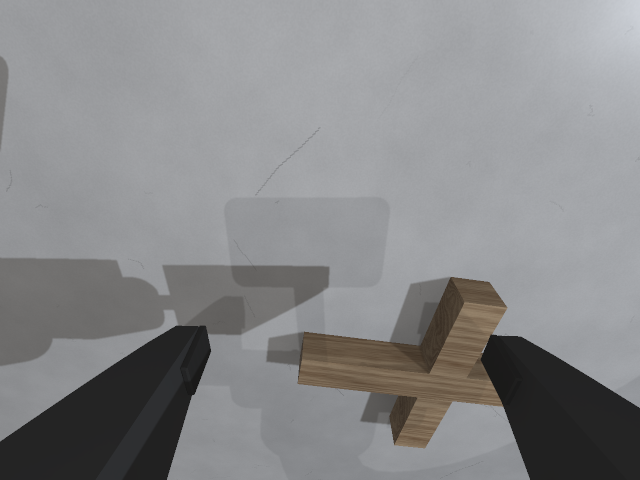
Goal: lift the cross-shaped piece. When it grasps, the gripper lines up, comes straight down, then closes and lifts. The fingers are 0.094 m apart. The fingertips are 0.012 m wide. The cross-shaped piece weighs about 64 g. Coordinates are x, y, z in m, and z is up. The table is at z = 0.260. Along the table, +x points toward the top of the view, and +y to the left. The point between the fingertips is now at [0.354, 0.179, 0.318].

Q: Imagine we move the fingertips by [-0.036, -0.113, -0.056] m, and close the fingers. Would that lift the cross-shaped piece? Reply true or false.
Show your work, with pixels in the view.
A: Open fingertips: [461, 308] and [634, 314]
Their height above the table: 0.002 m
Way in: a finger hits the cross-shaped piece at [476, 325].
Answer: false
